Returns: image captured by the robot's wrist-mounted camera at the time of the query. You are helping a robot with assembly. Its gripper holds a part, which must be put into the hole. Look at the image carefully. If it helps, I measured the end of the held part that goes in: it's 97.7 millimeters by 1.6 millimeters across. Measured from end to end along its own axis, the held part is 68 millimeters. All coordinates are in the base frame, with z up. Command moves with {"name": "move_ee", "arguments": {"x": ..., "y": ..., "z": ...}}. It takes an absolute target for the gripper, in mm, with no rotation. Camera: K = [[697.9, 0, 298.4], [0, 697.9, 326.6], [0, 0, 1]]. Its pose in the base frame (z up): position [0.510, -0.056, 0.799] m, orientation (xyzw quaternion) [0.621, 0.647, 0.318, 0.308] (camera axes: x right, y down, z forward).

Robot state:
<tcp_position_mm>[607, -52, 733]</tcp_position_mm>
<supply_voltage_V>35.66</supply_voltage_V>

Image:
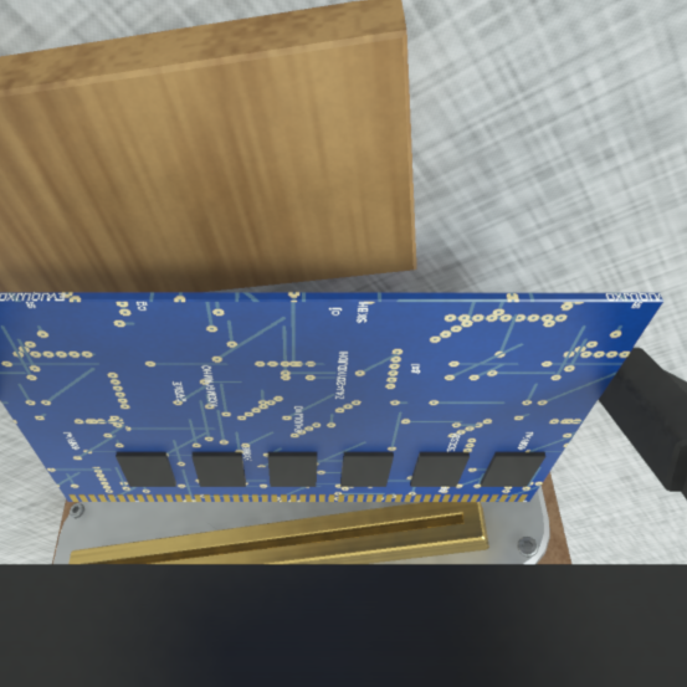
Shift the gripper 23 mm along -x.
{"name": "move_ee", "arguments": {"x": 584, "y": -52, "z": 733}}
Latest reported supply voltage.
35.66 V
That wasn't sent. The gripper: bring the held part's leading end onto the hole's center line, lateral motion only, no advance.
{"name": "move_ee", "arguments": {"x": 614, "y": -68, "z": 734}}
